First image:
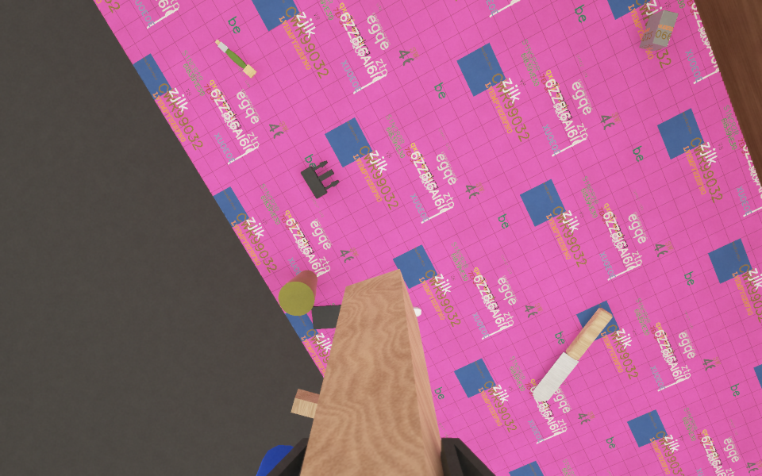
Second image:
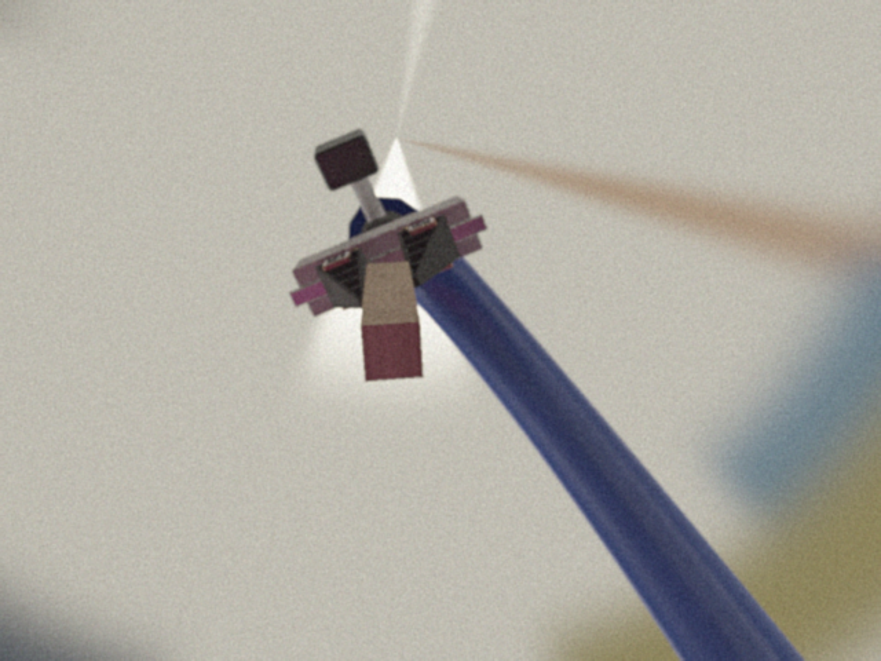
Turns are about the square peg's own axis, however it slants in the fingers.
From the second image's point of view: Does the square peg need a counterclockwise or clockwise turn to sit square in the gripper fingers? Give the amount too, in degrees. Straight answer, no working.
counterclockwise, 19 degrees

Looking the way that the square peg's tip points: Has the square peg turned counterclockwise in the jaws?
yes

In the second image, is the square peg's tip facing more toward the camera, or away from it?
toward
